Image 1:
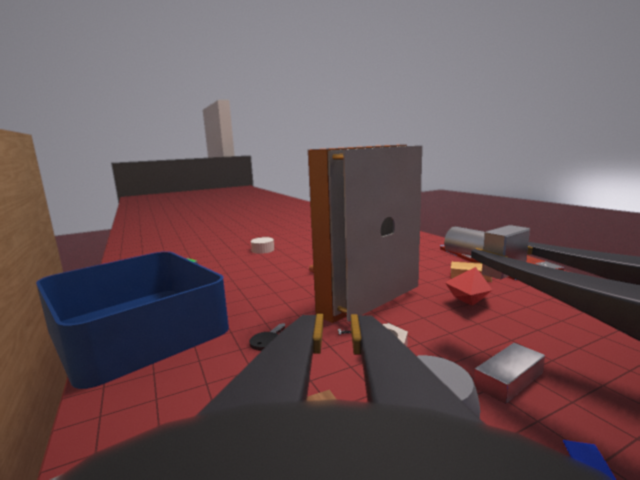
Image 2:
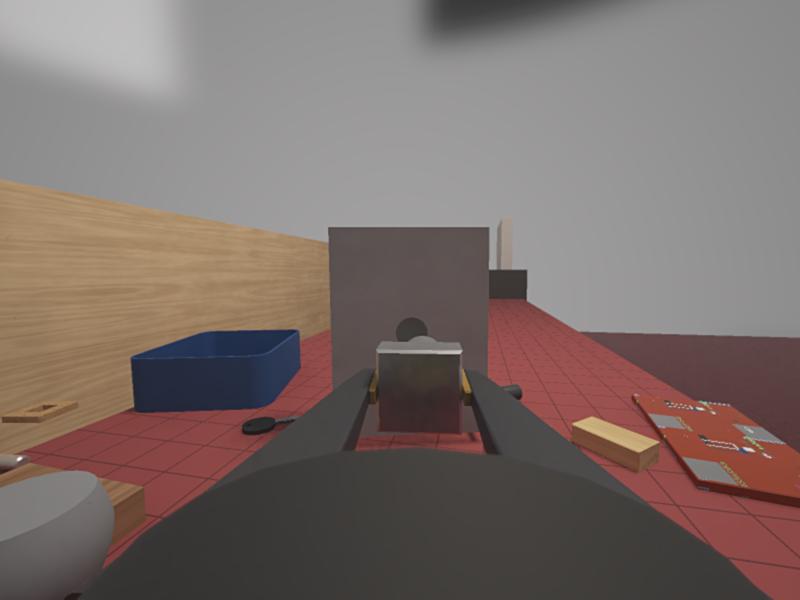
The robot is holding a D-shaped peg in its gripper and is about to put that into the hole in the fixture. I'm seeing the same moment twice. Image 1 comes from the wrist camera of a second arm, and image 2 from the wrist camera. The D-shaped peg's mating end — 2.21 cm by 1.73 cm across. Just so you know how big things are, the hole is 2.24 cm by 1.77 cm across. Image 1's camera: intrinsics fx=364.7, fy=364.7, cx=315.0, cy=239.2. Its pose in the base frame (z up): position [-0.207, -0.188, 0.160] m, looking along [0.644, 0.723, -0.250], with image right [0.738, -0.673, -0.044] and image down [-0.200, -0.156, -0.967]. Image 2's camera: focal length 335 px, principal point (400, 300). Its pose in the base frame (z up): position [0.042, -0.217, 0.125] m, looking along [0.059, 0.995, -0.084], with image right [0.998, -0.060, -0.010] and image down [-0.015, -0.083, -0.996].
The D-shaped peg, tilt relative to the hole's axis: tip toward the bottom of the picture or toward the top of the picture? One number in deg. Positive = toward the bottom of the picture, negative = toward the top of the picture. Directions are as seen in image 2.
0.1
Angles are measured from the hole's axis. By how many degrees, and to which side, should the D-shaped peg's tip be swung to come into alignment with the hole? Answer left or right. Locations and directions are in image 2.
8.8 degrees, left
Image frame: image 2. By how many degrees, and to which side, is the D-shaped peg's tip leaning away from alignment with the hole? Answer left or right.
8.8 degrees, right
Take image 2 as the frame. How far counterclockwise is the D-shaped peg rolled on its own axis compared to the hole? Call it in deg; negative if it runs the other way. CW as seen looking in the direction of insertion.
0.0
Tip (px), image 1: (453, 240)
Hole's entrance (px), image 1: (388, 228)
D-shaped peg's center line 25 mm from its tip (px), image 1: (481, 246)
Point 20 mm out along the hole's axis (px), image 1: (406, 231)
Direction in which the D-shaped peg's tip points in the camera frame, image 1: [-0.55, -0.18, 0.81]
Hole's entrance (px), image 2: (411, 333)
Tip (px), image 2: (422, 357)
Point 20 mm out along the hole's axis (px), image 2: (414, 338)
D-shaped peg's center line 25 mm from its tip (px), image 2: (421, 371)
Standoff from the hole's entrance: 64 mm
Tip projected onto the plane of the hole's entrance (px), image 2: (410, 334)
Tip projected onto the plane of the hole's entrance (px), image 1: (387, 229)
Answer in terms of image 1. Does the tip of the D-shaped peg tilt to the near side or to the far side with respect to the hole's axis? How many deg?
8.6° to the far side
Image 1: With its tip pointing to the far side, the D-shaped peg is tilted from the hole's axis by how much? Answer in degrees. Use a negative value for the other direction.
8.6
